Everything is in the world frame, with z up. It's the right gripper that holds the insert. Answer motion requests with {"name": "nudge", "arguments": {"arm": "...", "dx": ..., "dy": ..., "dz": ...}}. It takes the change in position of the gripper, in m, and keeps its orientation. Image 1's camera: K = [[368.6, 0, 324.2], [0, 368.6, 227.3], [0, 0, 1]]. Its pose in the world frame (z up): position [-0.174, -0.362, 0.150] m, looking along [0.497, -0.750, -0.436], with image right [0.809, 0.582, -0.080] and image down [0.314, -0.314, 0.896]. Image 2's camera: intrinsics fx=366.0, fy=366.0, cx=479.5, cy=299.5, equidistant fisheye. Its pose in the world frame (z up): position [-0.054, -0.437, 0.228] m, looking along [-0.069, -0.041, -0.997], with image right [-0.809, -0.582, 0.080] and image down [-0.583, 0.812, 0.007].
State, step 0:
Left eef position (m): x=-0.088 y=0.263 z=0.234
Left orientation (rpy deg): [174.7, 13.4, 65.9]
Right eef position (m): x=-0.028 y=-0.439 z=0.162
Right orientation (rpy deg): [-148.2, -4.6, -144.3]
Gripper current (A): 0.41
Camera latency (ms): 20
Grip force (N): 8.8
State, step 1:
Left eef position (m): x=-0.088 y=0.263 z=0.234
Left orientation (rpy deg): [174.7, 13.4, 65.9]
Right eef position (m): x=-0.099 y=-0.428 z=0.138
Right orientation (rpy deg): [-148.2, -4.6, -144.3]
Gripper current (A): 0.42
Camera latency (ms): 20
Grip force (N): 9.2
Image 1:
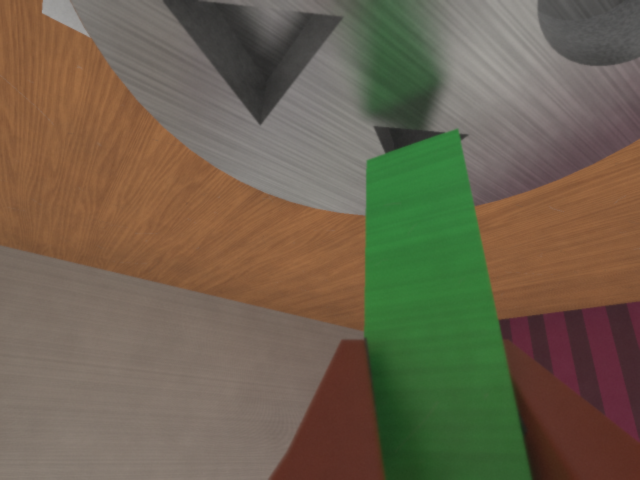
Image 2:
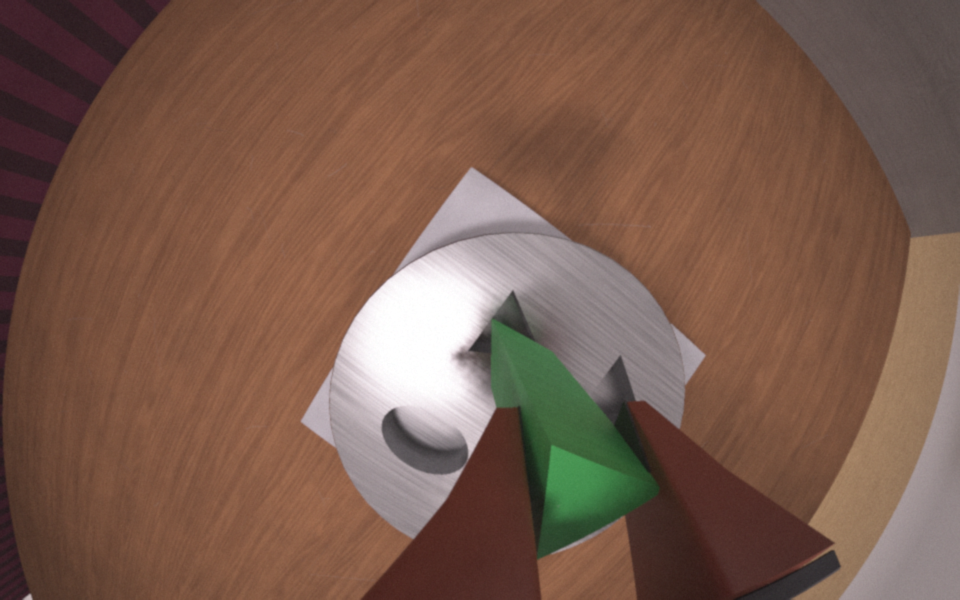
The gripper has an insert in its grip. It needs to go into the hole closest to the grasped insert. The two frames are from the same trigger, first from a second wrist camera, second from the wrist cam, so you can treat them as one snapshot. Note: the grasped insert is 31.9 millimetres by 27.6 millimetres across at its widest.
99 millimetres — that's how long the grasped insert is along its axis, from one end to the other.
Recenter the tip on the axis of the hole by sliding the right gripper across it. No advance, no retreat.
{"name": "nudge", "arguments": {"arm": "right", "dx": 0.004, "dy": -0.005, "dz": 0.001}}
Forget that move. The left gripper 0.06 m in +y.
{"name": "nudge", "arguments": {"arm": "left", "dx": 0.000, "dy": 0.060, "dz": 0.000}}
